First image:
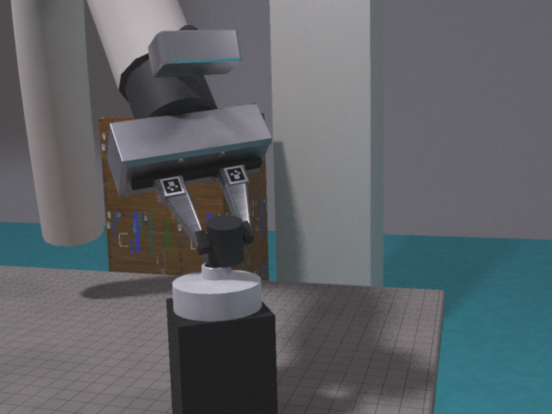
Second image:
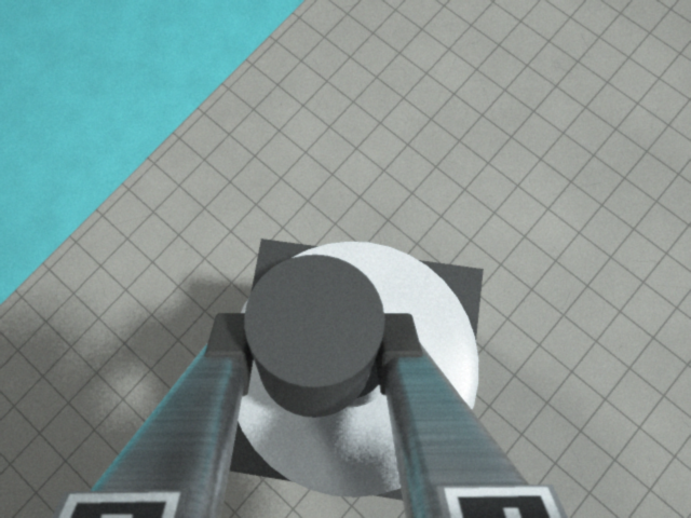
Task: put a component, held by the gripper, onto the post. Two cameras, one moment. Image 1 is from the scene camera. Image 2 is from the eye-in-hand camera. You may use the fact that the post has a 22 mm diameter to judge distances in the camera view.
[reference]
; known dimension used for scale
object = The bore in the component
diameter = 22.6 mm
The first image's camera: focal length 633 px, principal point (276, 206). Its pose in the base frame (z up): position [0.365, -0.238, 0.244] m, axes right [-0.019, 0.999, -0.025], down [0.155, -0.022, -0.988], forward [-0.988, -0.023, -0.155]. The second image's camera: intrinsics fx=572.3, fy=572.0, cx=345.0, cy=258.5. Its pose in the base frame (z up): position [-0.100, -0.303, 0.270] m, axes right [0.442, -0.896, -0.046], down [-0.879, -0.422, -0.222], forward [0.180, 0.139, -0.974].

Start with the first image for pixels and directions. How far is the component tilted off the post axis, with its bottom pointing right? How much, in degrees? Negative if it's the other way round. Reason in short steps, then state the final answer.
Bottom at (226, 259)
30 mm back along its center line: (224, 222)
If it were straight, that would be at (224, 220)
The difference has a component of 0.6 px left
At about 1.35 px/mm, that's 0.6 / 1.35 = 0.4 mm
Its rear end leans asin(0.4 / 30) = 1° that way, so its bottom points right
So: 1
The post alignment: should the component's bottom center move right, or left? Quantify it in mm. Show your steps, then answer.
Bottom at (226, 259), post at (216, 264)
Gap along the axis ≈ 3.2 mm
Pushed straight on, it lands at (226, 263)
Its miss has a component of 10.3 px right
Scale that way ≈ 1.33 px/mm
Offset = 10.3 / 1.33 = 7.7 mm
So: Left, 7.7 mm
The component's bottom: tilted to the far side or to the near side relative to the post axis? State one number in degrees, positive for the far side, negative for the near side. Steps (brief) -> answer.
If it were straight, the component would be seen about 77° from end-on
It's seen about 63° from end-on
Its rear end leans 77 - 63 = 14° to the near side, so its bottom points to the far side
So: 14
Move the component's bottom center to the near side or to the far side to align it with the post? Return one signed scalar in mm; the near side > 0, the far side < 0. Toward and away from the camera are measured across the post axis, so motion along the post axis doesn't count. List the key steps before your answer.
Bottom at (226, 259), post at (216, 264)
Gap along the axis ≈ 3.2 mm
Pushed straight on, it lands at (226, 263)
Its miss has a component of 0.9 px to the far side
Scale that way ≈ 0.32 px/mm
Offset = 0.9 / 0.32 = 2.8 mm
So: 2.8
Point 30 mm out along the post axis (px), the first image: (214, 225)
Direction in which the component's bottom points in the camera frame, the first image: [0.02, 0.92, 0.39]
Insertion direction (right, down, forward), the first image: [0.03, 0.99, 0.15]
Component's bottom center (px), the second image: (314, 360)
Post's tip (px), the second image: (349, 360)
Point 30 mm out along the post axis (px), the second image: (343, 353)
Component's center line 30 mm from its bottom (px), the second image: (315, 317)
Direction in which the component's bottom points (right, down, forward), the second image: [-0.05, 0.43, 0.90]
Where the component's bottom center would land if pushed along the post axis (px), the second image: (316, 361)
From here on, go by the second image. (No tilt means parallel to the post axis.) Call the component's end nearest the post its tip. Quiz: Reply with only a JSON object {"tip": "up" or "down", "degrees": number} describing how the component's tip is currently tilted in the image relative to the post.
{"tip": "down", "degrees": 13}
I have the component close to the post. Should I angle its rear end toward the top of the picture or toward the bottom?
Bottom
